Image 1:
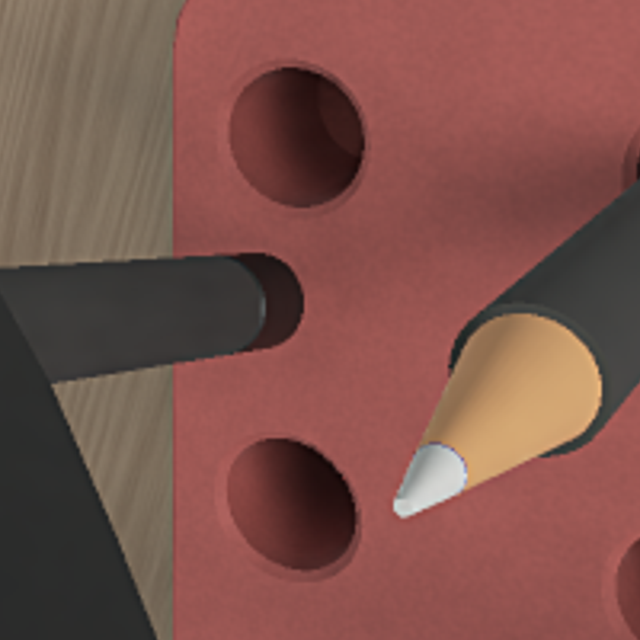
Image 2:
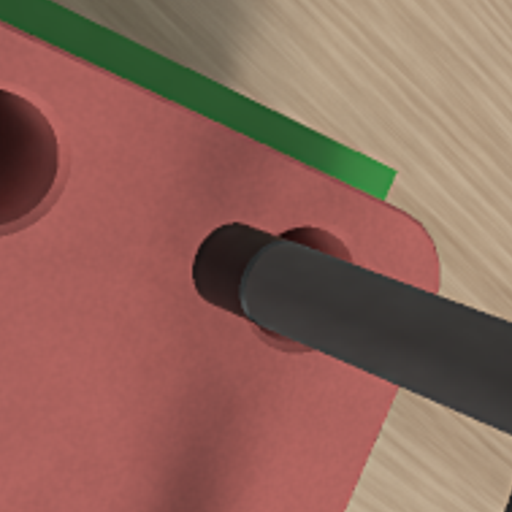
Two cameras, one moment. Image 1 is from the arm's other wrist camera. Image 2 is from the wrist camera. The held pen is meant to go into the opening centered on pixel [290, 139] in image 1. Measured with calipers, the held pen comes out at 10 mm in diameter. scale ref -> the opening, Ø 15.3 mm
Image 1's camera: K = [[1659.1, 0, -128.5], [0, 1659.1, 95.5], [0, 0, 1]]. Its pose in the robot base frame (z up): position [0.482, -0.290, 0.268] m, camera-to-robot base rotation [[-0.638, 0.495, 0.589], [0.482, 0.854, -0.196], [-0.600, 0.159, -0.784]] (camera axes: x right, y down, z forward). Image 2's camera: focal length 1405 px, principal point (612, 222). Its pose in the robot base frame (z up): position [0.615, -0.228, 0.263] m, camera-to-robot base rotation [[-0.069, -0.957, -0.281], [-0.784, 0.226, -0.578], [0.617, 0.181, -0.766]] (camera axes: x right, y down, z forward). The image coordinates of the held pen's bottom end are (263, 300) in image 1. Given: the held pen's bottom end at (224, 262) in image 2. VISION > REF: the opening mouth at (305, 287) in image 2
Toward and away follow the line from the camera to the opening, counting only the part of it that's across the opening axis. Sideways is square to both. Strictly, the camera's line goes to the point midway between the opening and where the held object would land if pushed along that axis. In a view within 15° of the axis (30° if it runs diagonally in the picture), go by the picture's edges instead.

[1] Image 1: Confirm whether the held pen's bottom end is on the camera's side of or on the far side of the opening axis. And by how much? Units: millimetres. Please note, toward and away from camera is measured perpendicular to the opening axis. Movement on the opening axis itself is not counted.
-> far side, 8 mm
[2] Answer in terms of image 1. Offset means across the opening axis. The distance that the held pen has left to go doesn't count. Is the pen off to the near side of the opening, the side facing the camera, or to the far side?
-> far
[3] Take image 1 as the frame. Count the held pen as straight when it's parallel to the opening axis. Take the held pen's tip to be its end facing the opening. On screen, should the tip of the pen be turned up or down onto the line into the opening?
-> up
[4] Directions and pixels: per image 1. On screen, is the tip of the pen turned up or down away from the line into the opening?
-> down
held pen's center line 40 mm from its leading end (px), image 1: (58, 322)
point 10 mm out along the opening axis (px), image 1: (251, 157)
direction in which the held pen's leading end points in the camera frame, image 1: [0.62, 0.05, 0.78]
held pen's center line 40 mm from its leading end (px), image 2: (464, 358)
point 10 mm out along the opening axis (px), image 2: (342, 304)
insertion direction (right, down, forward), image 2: [-0.62, -0.18, 0.77]
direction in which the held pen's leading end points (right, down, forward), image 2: [-0.76, -0.22, 0.62]
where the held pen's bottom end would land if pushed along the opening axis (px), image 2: (197, 248)
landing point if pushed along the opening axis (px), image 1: (294, 281)
